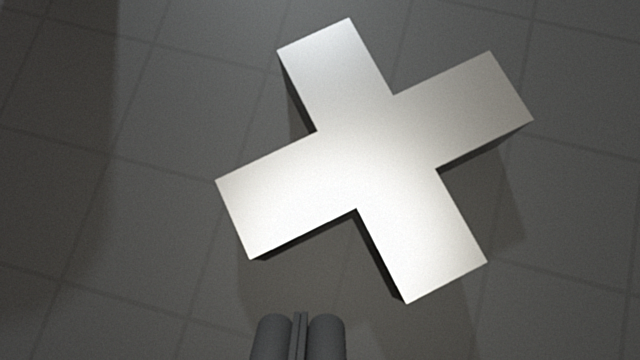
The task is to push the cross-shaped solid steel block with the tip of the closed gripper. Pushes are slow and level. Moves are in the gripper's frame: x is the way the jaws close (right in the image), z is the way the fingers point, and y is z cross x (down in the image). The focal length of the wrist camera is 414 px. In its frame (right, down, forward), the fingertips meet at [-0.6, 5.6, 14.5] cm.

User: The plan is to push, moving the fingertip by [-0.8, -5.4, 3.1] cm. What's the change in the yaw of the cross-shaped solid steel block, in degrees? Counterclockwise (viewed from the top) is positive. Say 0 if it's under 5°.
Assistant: -35

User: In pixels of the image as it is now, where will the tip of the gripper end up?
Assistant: [283, 166]

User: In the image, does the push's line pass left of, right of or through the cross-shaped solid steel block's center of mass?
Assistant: Left of it

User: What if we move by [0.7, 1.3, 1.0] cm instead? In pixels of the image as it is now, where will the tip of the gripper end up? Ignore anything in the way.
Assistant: [322, 348]
